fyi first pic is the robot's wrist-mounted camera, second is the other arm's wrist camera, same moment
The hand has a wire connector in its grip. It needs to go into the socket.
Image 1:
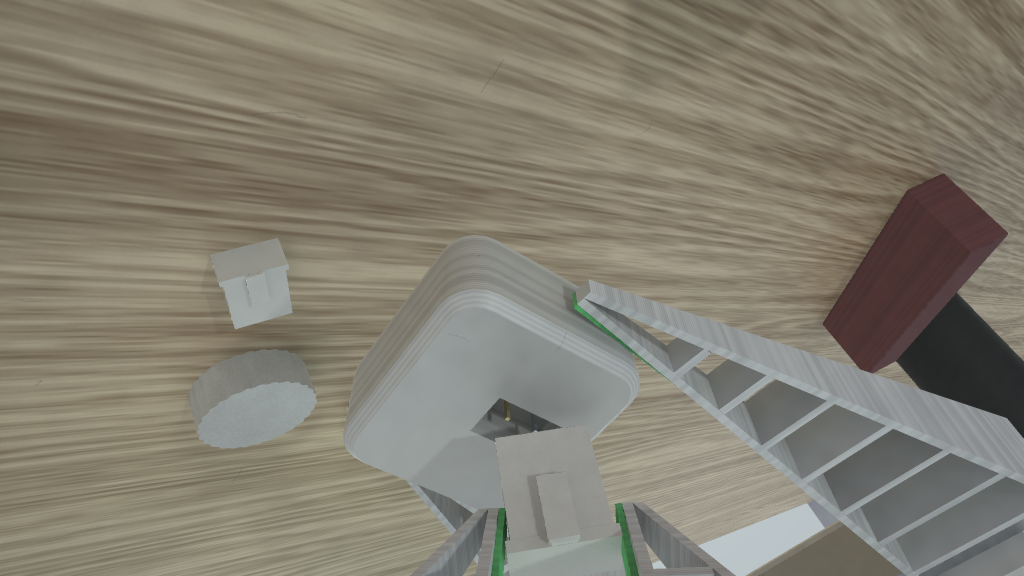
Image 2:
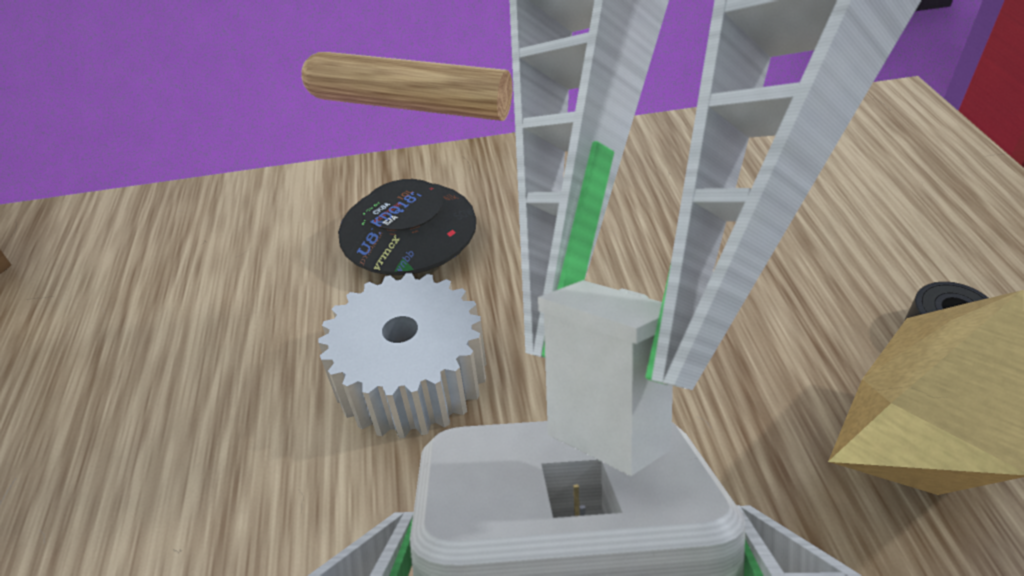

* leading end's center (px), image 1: (541, 446)
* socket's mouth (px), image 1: (522, 431)
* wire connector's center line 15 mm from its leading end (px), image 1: (558, 525)
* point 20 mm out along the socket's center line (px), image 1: (529, 527)
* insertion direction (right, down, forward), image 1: [-0.05, -0.57, 0.82]
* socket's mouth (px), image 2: (578, 486)
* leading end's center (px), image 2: (607, 443)
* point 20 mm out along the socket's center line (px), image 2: (575, 351)
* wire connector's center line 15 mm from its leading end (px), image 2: (607, 345)
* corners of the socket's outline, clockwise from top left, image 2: (541, 463), (601, 459), (622, 512), (552, 518)
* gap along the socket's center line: 6.5 mm
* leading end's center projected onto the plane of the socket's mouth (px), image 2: (608, 486)
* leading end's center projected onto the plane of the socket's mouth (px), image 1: (538, 418)
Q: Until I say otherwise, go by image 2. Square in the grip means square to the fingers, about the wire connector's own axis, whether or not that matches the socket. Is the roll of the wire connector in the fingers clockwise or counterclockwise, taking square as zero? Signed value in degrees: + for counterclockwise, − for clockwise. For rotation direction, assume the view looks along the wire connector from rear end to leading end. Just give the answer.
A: 0
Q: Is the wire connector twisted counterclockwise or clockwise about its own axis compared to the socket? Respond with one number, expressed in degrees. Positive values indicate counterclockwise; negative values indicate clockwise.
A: 39
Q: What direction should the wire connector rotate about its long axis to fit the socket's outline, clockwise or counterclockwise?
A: clockwise
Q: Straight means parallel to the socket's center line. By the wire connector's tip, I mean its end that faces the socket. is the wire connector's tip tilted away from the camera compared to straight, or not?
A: yes
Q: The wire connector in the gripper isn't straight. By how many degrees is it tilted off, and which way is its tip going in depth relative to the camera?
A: 6°, tip away from the camera
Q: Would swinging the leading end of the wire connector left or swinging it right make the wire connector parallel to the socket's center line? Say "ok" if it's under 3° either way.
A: ok
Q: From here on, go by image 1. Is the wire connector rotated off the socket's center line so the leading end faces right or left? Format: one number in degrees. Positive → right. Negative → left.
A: -5
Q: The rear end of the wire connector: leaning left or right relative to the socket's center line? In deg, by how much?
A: 5° right
